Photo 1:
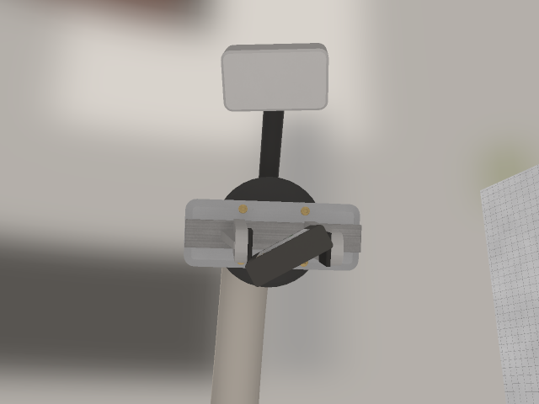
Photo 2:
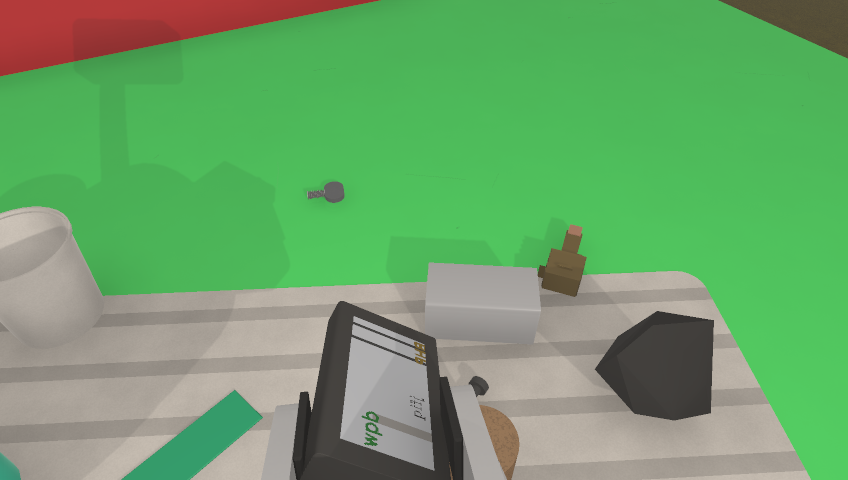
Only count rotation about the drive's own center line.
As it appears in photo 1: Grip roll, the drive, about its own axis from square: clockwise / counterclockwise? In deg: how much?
30° counterclockwise
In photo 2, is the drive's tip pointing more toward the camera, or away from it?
Away
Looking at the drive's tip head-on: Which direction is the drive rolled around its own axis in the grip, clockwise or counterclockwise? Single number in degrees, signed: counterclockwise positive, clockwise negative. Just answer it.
30
